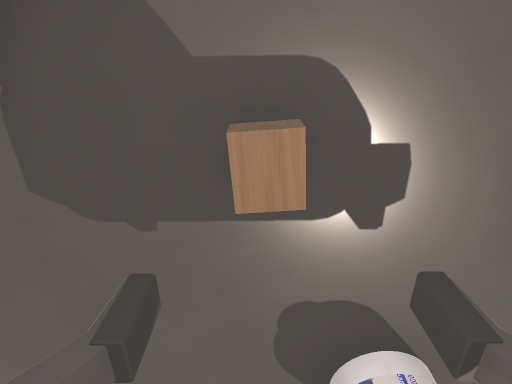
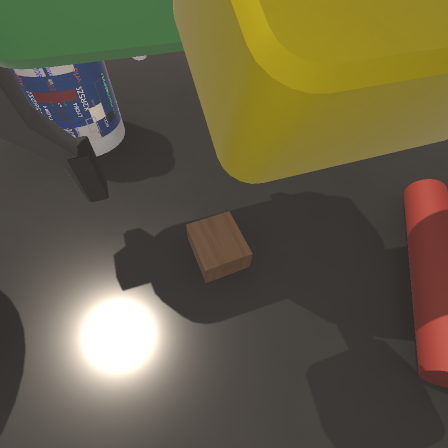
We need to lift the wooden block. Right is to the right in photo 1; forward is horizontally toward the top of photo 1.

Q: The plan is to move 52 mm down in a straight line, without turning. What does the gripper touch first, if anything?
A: The table
